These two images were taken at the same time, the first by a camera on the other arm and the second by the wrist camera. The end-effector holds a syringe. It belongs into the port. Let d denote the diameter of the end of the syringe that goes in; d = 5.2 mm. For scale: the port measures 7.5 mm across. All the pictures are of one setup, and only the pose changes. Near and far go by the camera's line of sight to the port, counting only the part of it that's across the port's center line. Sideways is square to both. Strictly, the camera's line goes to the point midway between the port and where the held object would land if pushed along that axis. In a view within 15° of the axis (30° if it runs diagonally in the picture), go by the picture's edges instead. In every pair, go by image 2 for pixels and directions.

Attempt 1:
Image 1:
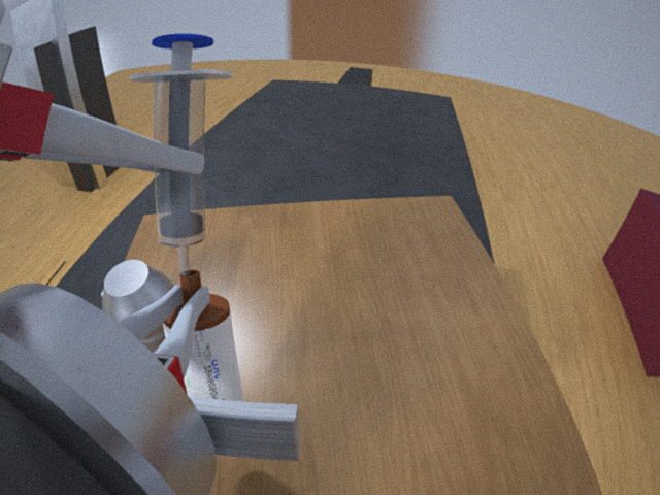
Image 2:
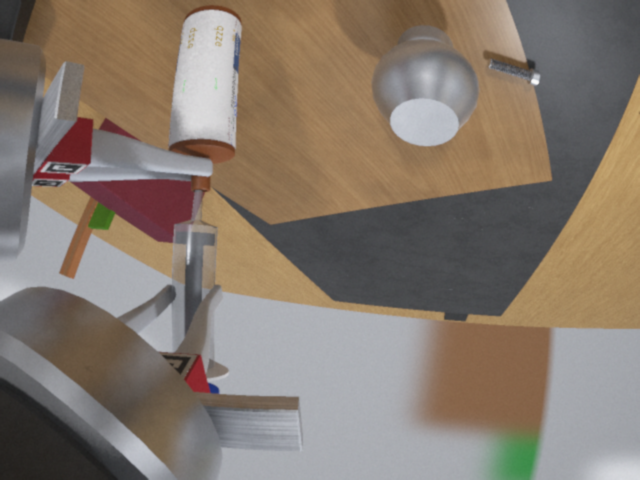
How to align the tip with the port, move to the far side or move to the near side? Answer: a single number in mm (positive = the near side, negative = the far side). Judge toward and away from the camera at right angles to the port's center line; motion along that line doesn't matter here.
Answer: -2.1
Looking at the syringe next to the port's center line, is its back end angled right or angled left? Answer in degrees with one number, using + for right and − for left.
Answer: -4
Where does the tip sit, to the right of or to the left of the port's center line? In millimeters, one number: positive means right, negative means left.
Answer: -0.8
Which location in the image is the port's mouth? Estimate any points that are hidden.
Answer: [200, 190]
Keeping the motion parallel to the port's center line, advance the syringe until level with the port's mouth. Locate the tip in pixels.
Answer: [198, 190]

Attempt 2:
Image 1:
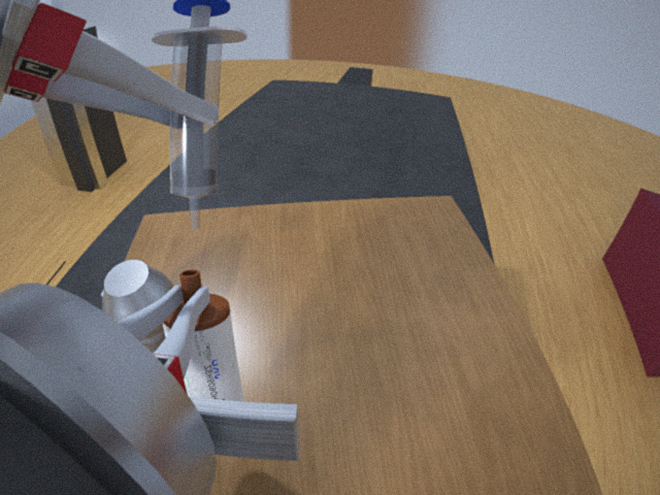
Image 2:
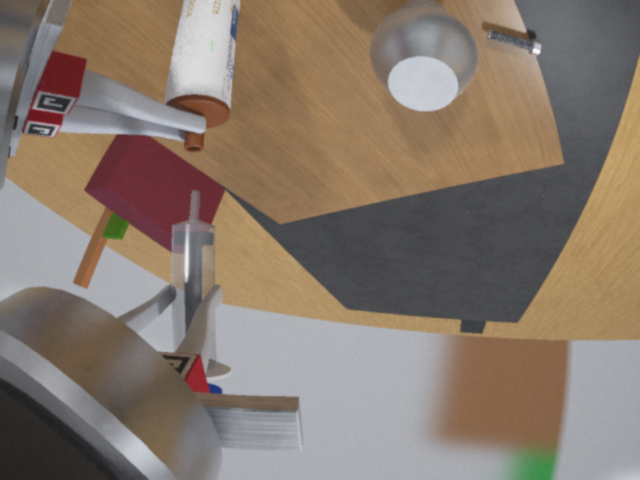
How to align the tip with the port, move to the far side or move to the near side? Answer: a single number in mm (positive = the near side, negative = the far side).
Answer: 6.1
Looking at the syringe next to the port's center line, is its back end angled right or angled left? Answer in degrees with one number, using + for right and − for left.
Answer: -2
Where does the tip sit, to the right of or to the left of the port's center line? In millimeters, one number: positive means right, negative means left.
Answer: 2.4
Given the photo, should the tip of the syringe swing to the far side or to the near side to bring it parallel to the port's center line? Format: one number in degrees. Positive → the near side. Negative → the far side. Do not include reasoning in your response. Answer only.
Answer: -2
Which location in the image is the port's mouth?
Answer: [193, 149]
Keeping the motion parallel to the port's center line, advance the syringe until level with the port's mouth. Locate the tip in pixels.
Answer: [197, 153]

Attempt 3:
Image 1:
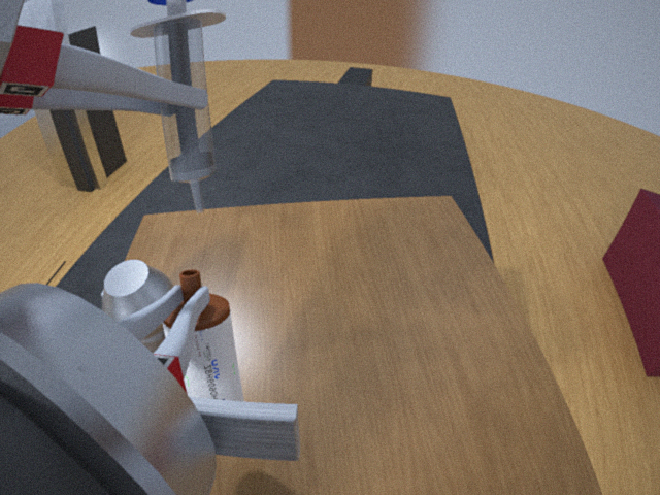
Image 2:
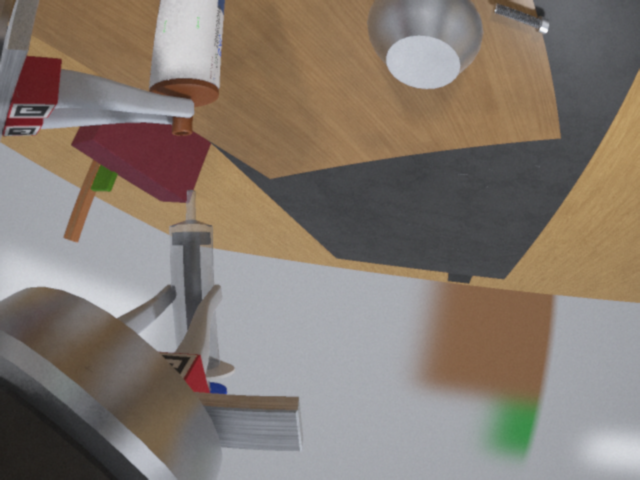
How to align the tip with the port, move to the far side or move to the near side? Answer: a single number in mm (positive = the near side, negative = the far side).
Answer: 9.7
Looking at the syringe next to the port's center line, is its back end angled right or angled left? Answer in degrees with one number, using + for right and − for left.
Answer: -2
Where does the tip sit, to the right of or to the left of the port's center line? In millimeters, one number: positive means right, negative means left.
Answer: 4.7
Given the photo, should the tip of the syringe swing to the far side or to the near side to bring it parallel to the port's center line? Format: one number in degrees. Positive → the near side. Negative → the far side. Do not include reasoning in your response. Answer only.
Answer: 6
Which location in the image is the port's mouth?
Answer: [182, 133]
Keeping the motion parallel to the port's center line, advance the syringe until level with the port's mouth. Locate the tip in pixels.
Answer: [191, 137]

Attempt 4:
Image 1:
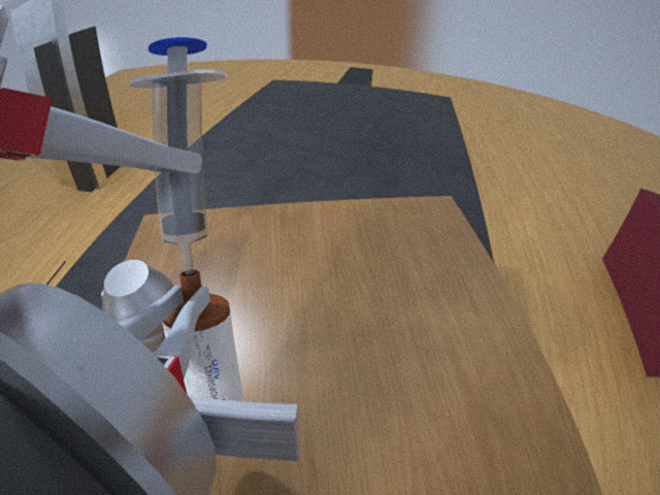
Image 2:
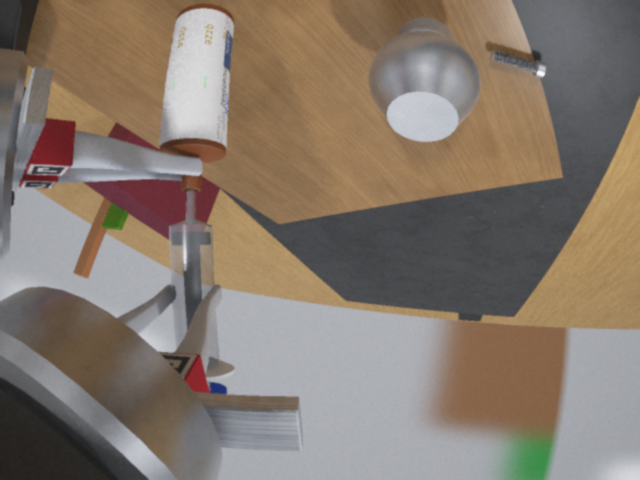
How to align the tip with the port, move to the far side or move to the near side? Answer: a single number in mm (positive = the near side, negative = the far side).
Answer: 0.0
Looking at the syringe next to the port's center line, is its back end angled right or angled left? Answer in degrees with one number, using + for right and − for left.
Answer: 0
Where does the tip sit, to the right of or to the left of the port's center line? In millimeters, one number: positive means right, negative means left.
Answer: 0.0
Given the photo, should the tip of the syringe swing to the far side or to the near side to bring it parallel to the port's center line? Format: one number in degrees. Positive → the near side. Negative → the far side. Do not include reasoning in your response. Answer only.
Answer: 0
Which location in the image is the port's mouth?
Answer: [191, 190]
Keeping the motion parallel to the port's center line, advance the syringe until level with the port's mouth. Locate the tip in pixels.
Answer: [191, 190]

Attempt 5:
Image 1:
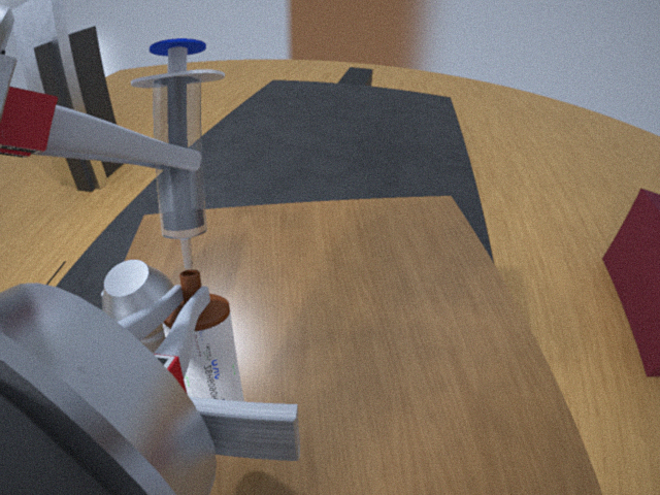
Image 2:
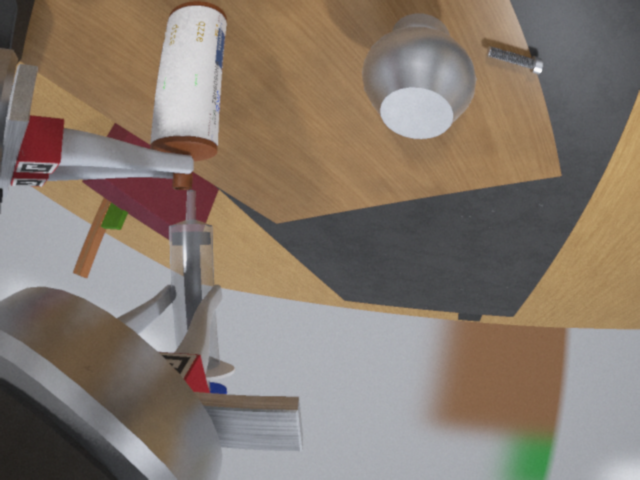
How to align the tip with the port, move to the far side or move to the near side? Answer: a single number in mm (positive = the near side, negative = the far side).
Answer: 0.7
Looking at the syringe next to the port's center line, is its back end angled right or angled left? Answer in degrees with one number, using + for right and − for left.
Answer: 0
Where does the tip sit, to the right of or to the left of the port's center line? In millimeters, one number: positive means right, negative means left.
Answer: 4.7
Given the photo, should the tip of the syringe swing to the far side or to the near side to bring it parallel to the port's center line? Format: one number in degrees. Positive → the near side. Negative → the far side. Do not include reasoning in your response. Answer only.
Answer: 0
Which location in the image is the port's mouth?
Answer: [182, 188]
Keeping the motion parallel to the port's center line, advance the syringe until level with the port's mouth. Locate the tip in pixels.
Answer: [191, 188]

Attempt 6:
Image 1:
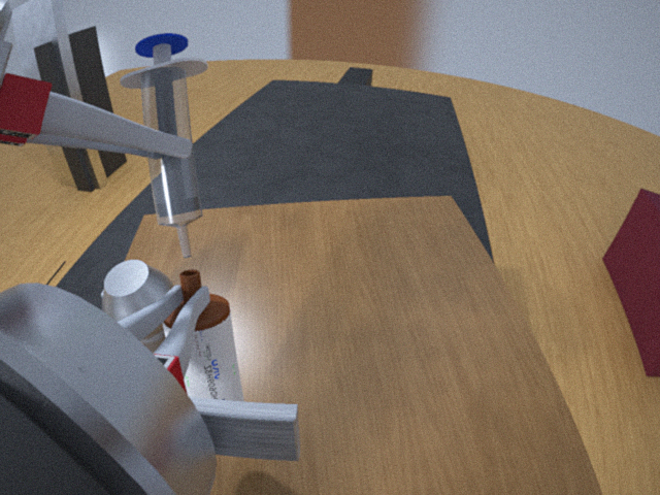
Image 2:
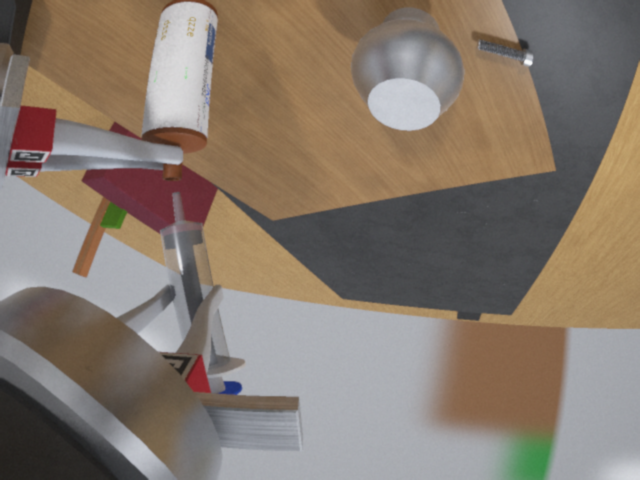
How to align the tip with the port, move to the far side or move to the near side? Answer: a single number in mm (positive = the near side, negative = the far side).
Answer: 0.4
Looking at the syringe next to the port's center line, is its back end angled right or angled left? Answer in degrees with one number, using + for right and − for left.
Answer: 9
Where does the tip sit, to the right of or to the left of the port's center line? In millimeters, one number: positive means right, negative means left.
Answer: 2.5
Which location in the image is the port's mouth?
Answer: [172, 179]
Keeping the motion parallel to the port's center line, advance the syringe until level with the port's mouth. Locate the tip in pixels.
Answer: [176, 179]
